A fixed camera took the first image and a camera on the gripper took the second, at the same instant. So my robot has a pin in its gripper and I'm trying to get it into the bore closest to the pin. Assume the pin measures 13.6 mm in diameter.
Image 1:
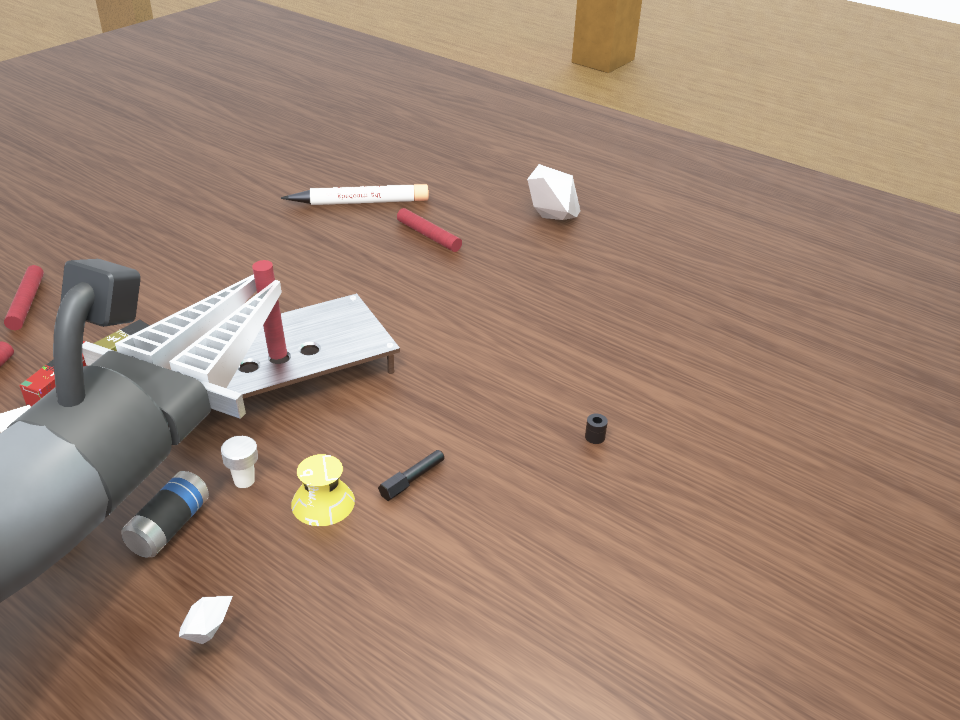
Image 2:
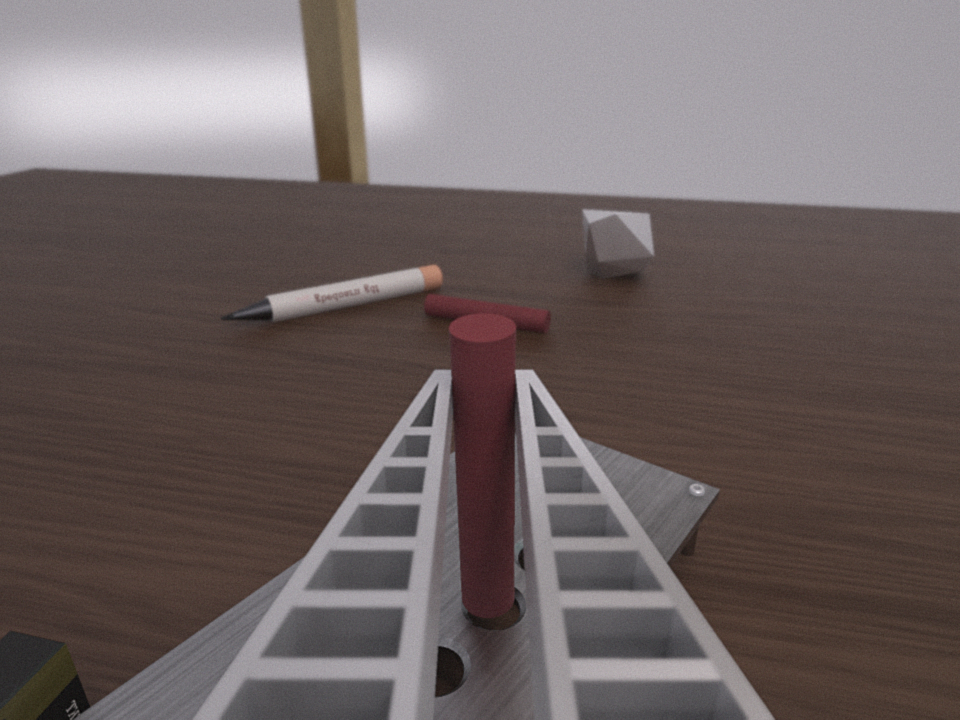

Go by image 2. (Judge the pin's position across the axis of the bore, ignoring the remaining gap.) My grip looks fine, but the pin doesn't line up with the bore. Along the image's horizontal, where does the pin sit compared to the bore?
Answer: To the left of it.
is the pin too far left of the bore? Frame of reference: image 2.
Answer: yes
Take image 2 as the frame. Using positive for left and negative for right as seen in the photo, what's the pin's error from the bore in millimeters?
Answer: +1.5 mm
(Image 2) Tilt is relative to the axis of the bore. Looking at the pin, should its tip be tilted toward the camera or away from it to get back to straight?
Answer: toward
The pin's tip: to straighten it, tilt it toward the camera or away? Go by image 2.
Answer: Toward, by 2°.
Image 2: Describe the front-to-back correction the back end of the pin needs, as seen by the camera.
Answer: Leaning away from the camera
